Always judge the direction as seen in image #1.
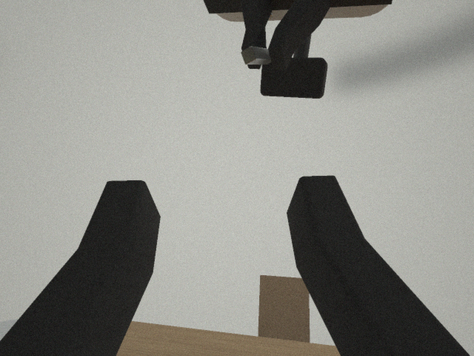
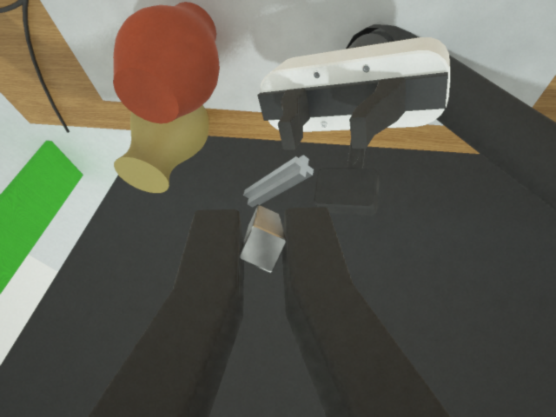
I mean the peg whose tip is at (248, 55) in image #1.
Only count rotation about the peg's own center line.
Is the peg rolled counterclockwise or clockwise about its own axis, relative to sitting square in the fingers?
counterclockwise
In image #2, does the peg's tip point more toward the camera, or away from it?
away
